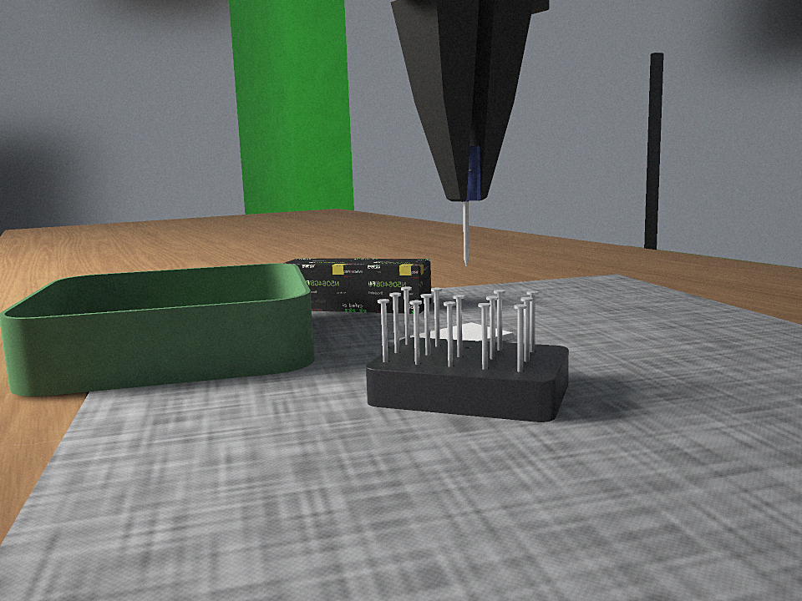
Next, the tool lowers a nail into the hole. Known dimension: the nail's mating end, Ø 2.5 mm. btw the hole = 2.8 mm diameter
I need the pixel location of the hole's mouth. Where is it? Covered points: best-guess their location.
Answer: (468, 347)
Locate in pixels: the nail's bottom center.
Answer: (466, 266)
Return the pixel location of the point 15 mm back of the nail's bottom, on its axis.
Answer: (466, 234)
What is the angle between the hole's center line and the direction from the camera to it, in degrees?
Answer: 75
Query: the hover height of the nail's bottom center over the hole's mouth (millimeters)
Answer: 43
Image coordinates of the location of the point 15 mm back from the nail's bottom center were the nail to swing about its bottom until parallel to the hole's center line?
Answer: (465, 233)
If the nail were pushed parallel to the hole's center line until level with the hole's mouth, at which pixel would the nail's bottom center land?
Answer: (467, 357)
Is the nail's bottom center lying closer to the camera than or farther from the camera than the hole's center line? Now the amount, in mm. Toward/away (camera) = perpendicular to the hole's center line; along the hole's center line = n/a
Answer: 17 mm closer
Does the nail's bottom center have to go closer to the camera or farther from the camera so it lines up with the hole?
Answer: Farther
